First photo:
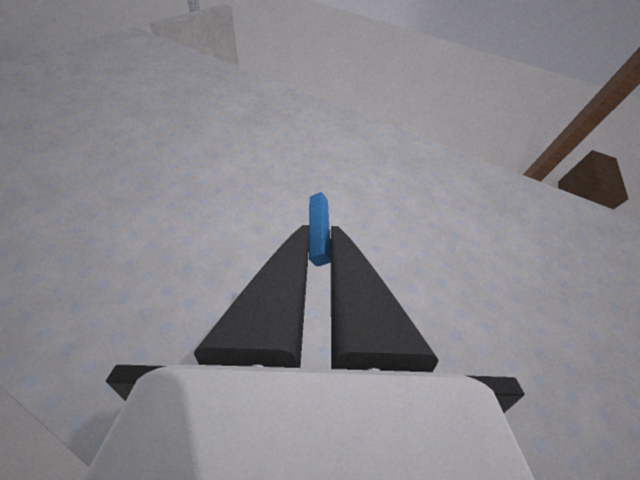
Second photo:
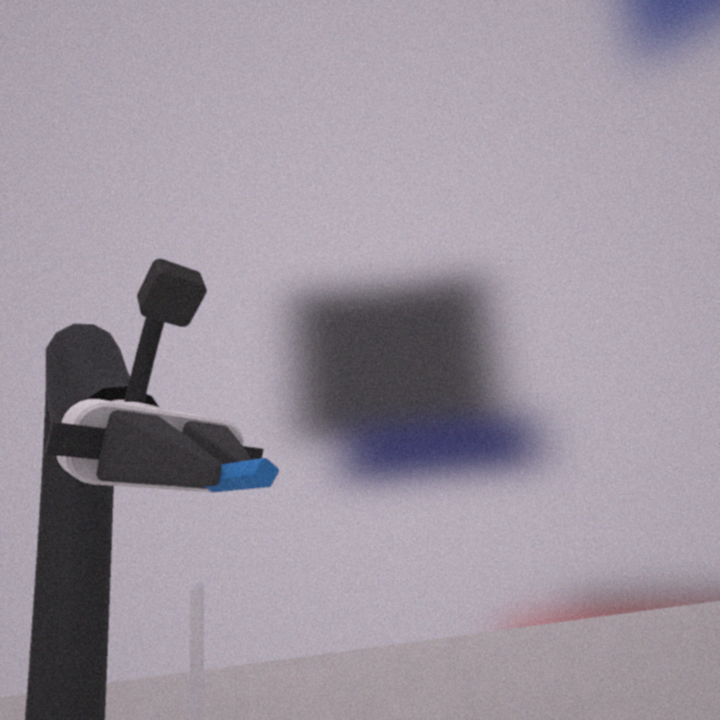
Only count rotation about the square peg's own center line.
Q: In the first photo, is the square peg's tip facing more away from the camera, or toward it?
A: away
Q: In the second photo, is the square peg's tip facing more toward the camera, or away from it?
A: toward
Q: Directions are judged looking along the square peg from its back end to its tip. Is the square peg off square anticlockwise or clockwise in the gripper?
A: anticlockwise
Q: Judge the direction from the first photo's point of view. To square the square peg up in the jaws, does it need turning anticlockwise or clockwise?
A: clockwise
